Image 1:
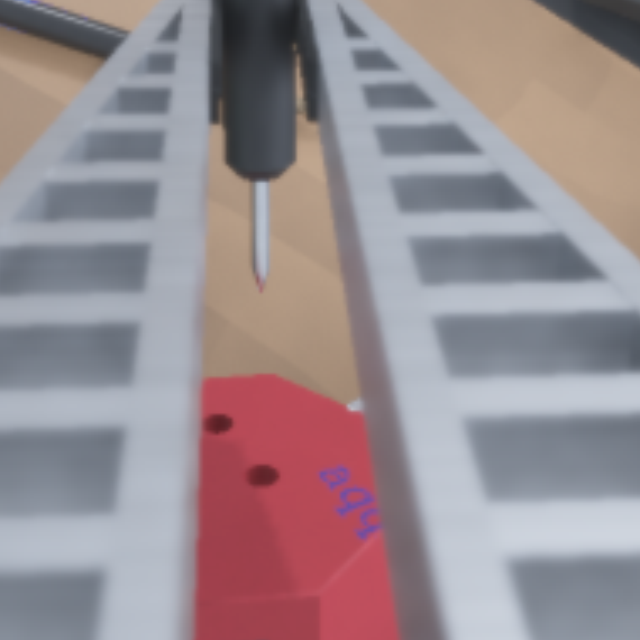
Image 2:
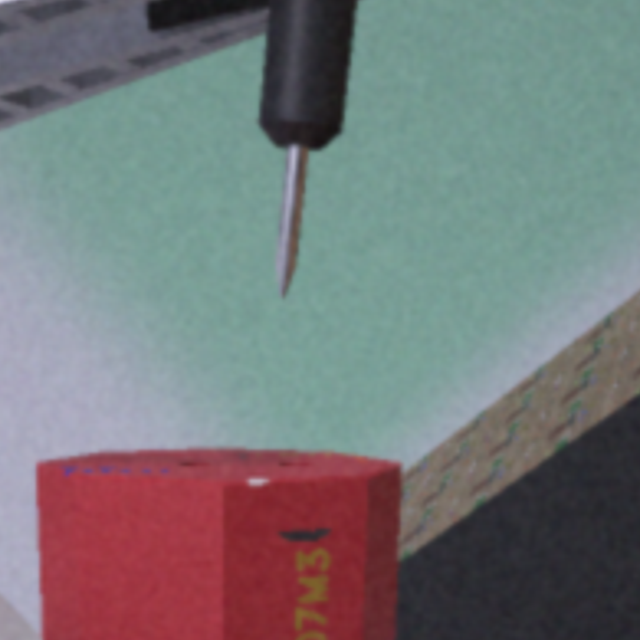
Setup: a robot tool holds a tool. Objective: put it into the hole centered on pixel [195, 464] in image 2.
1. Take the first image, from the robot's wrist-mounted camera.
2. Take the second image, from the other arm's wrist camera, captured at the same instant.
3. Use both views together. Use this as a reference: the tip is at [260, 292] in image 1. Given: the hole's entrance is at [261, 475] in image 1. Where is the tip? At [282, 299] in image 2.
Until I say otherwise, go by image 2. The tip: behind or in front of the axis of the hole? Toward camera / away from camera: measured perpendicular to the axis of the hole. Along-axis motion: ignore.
In front
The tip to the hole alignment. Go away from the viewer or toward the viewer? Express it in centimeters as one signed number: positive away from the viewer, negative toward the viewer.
0.52
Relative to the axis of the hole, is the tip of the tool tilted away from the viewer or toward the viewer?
Away
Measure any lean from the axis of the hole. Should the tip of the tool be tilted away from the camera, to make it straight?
No
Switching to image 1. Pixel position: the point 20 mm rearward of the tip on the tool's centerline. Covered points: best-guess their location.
[259, 145]
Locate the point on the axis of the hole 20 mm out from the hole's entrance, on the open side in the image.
[260, 334]
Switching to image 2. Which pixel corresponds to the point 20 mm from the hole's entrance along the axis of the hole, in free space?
[195, 295]
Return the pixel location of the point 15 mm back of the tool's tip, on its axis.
[297, 157]
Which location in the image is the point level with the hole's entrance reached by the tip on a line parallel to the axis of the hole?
[279, 468]
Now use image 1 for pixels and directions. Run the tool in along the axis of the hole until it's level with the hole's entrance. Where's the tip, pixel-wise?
[262, 421]
